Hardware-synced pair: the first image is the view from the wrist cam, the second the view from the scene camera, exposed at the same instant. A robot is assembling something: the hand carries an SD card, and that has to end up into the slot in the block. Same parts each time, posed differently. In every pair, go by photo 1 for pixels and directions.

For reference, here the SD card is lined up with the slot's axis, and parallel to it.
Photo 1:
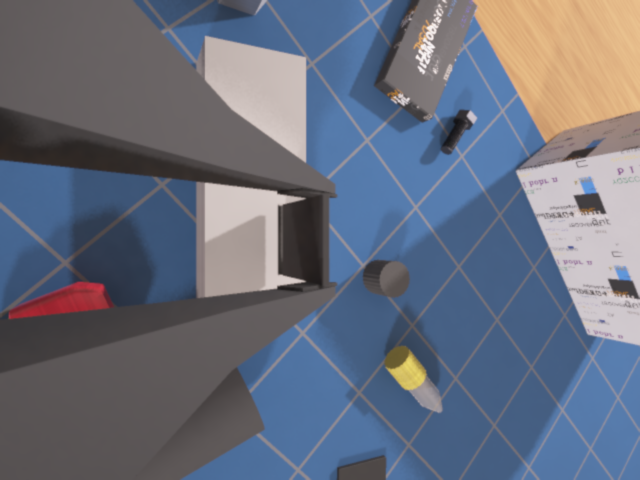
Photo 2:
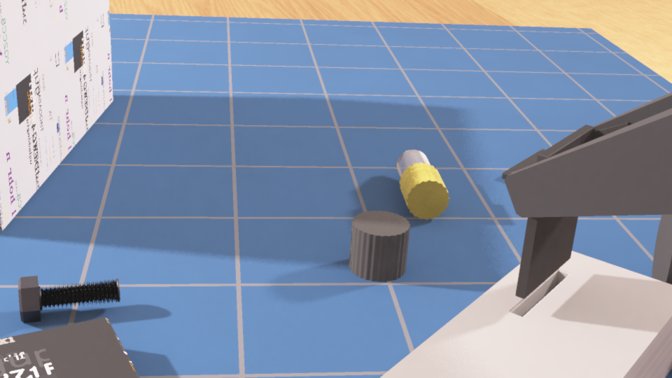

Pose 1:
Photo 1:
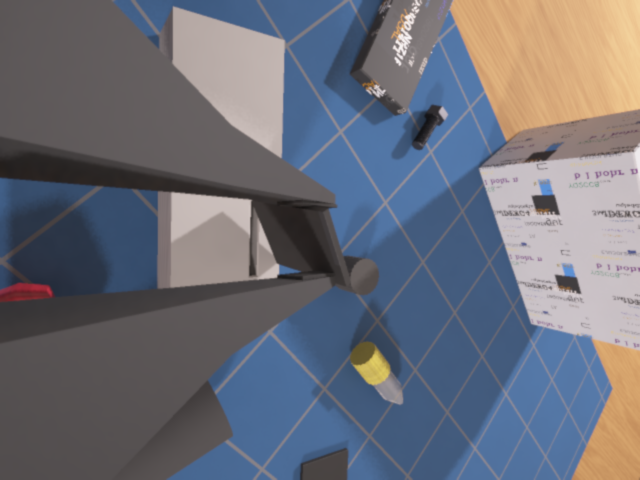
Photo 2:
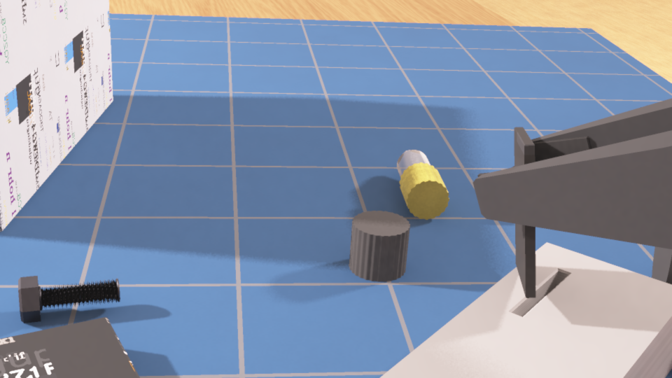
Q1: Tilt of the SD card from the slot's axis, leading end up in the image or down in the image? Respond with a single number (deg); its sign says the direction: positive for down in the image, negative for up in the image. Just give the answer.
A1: -4

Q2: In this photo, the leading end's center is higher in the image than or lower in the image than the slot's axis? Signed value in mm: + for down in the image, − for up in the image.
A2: -2.6

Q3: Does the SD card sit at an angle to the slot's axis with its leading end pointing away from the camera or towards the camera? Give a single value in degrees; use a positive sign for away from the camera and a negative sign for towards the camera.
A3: -13

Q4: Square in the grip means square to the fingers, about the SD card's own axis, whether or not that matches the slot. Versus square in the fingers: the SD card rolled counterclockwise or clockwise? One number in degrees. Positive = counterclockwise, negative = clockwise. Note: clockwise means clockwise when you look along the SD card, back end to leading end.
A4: +32

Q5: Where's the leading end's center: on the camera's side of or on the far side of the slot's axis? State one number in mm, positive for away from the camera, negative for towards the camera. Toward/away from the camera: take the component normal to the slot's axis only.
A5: +2.9
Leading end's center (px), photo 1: [266, 231]
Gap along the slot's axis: 2.5 mm
